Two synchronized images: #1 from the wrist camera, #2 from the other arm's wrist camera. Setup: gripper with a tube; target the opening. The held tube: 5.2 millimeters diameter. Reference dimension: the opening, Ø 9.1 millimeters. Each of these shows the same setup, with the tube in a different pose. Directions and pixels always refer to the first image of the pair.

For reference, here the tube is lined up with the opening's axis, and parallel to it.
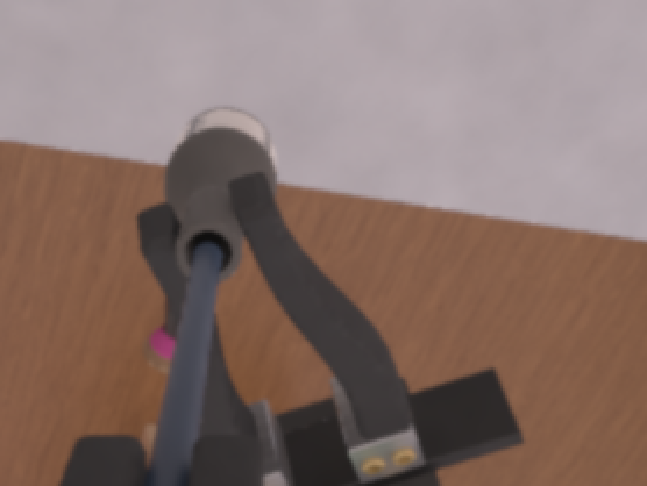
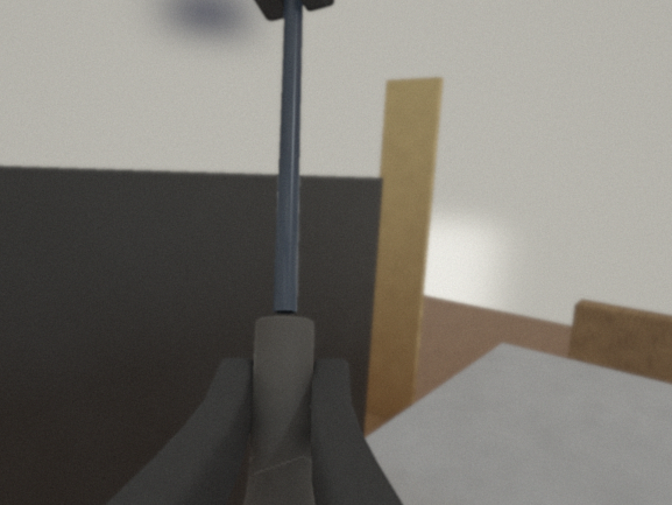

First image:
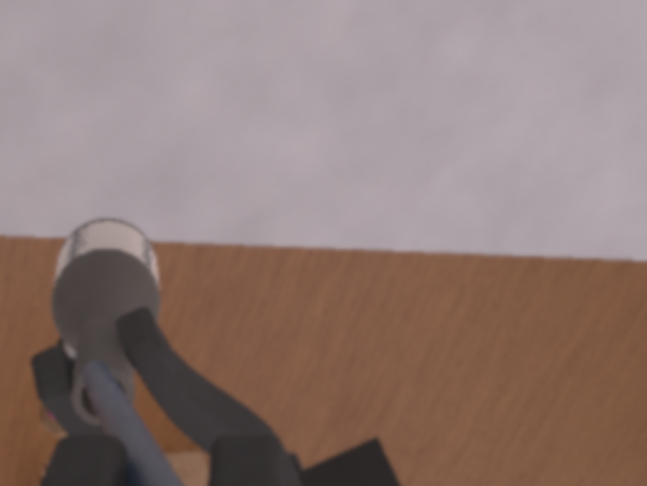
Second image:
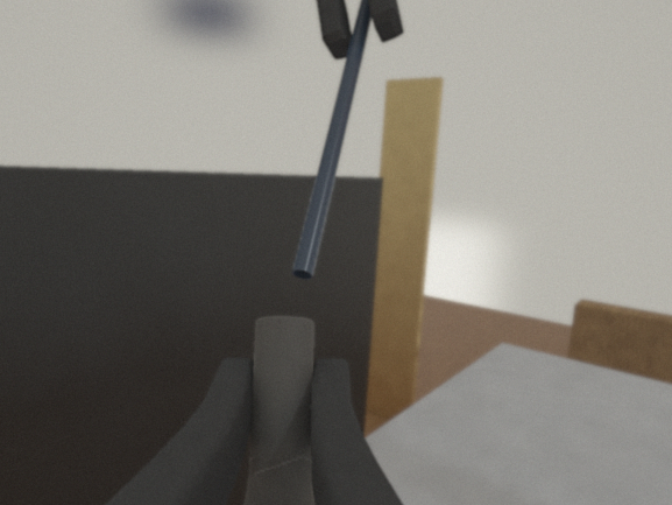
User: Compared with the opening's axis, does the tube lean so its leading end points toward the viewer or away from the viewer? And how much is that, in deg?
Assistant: Away, 15°
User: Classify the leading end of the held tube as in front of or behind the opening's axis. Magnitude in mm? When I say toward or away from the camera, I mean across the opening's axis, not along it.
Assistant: In front, 10 mm
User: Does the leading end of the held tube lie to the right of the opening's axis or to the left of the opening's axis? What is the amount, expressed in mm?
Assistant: Left, 2 mm
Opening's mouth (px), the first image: (103, 397)
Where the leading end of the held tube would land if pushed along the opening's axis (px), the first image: (96, 348)

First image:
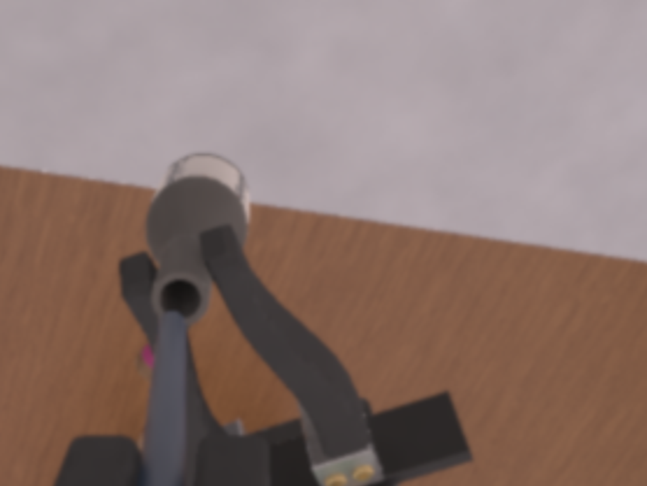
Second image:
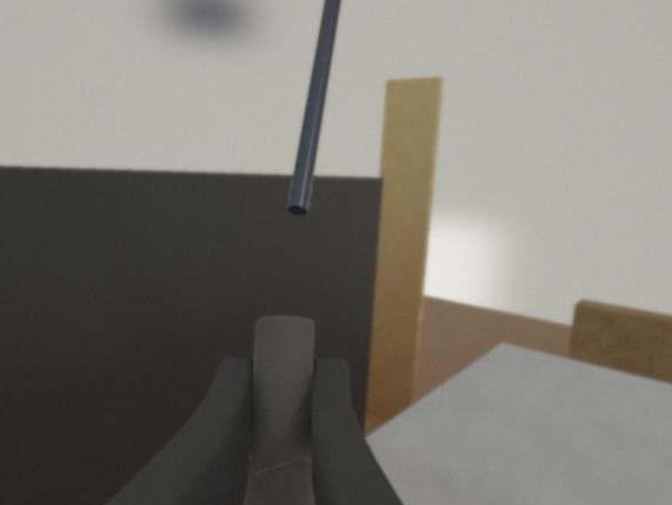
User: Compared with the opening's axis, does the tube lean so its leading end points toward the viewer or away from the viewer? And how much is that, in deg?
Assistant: Away, 10°
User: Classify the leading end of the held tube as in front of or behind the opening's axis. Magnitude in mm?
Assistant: In front, 4 mm
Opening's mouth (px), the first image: (180, 299)
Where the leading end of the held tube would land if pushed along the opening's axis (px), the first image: (182, 279)

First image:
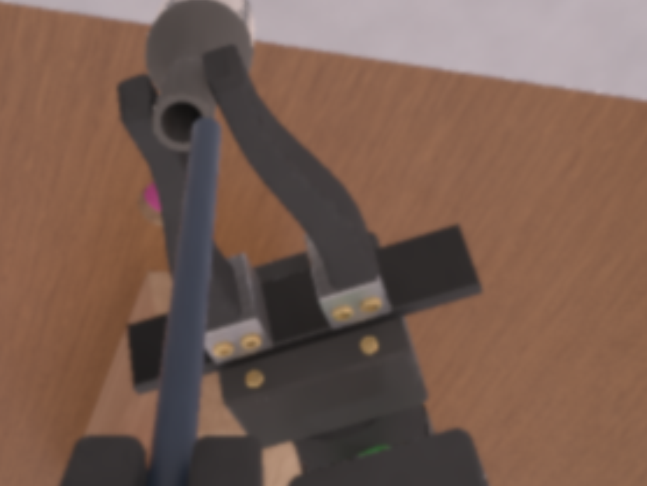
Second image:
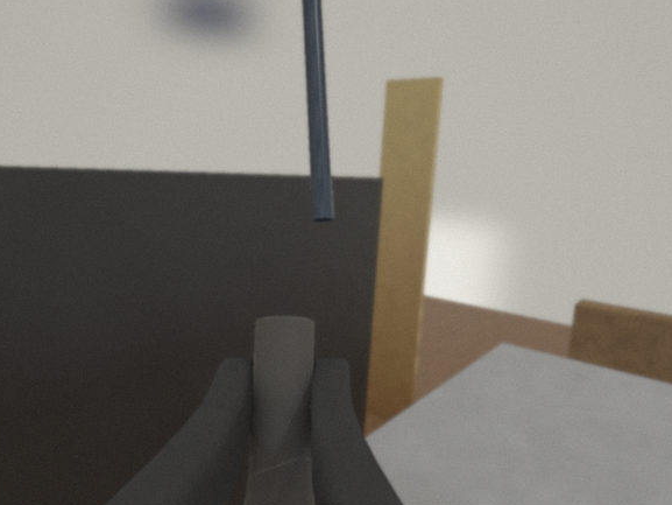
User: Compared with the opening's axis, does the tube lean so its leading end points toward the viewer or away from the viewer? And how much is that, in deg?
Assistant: Toward, 9°
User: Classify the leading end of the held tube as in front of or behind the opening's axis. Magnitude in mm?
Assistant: In front, 8 mm
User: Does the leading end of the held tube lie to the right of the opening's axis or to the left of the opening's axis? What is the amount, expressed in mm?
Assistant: Right, 5 mm
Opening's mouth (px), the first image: (182, 122)
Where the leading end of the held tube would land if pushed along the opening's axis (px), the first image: (213, 91)
